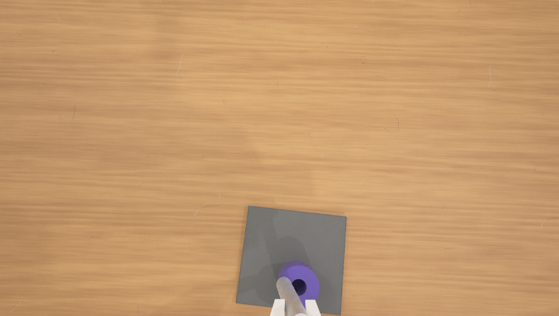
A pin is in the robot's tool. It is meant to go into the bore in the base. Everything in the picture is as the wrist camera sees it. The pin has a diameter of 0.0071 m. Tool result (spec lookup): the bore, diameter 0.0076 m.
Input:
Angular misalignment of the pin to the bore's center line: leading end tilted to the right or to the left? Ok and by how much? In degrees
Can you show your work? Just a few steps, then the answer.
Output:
Leading end at [283, 284]
30 mm back along its center line: [293, 307]
If it were straight, that would be at [285, 302]
The difference has a component of 7.6 px to the right
At about 2.63 px/mm, that's 7.6 / 2.63 = 2.9 mm
Its rear end leans asin(2.9 / 30) = 6° that way, so its leading end points to the left
Answer: 6° left
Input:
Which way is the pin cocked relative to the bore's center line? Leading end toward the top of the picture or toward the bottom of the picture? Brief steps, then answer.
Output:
Leading end at [283, 284]
30 mm back along its center line: [293, 307]
If it were straight, that would be at [285, 302]
The difference has a component of 5.1 px toward the bottom of the picture
At about 2.85 px/mm, that's 5.1 / 2.85 = 1.8 mm
Its rear end leans asin(1.8 / 30) = 3° that way, so its leading end points toward the top of the picture
Answer: up
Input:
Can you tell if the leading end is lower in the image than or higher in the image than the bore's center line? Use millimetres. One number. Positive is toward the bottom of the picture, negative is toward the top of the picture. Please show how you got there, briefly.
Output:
Leading end at [283, 284], bore at [298, 287]
Gap along the axis ≈ 2.0 mm
Pushed straight in, it lands at [283, 283]
Its miss has a component of 3.8 px toward the top of the picture
Scale that way ≈ 2.19 px/mm
Offset = 3.8 / 2.19 = 1.7 mm
Answer: -1.7
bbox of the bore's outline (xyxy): [290, 278, 306, 295]
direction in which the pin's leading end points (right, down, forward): [-0.11, 0.15, 0.98]
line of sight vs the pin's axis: 17°
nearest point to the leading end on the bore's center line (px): [299, 288]
